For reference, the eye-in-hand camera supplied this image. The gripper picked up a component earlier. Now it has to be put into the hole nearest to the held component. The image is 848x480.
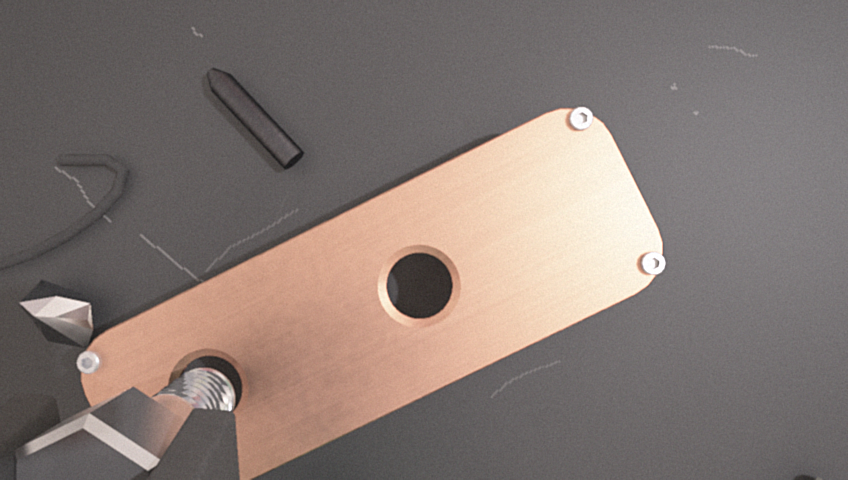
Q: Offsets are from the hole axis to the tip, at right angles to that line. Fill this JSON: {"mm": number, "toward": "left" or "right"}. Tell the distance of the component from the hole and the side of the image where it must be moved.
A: {"mm": 1.4, "toward": "left"}
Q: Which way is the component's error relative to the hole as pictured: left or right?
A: Right
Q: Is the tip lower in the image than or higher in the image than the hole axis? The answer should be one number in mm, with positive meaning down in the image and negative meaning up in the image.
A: +0.6
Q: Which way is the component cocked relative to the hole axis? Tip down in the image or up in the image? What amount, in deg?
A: up, 4°
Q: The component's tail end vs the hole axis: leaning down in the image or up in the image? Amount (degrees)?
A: down, 4°
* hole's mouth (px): (208, 389)
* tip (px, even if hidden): (205, 397)
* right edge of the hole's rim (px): (240, 389)
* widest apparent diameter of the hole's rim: 67 px
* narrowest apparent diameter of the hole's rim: 65 px
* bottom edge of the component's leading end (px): (206, 425)
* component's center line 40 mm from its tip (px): (116, 472)
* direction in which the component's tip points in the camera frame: [0.03, -0.07, 1.00]
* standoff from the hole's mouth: 5.2 mm
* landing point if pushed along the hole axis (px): (213, 392)
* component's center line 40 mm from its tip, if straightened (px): (115, 457)
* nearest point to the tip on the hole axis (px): (199, 394)
